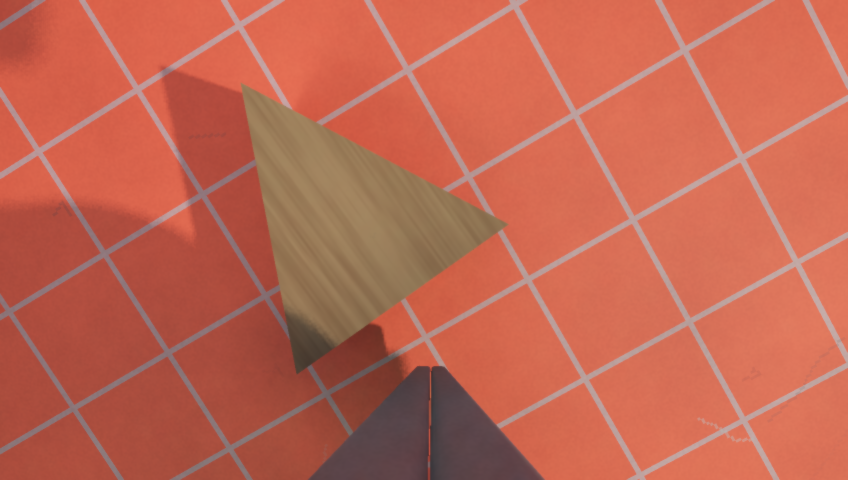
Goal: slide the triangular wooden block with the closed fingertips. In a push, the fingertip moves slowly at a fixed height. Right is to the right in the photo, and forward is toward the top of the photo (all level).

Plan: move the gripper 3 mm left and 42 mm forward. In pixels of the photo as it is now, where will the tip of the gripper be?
(416, 196)

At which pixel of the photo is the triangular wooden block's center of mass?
(362, 222)

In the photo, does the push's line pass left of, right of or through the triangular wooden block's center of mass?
Right of it

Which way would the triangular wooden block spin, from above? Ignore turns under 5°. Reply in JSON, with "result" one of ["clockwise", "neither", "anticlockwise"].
{"result": "anticlockwise"}
